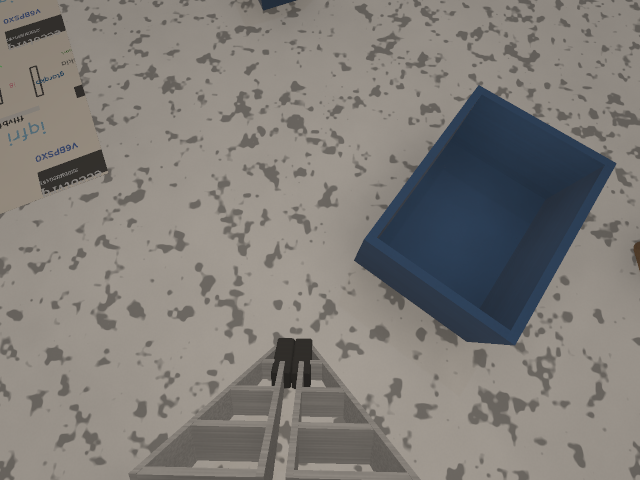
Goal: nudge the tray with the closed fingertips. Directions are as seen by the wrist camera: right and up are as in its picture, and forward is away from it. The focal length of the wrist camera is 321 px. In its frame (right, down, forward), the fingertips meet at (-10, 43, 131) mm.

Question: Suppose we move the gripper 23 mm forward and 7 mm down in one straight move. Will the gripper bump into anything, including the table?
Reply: No
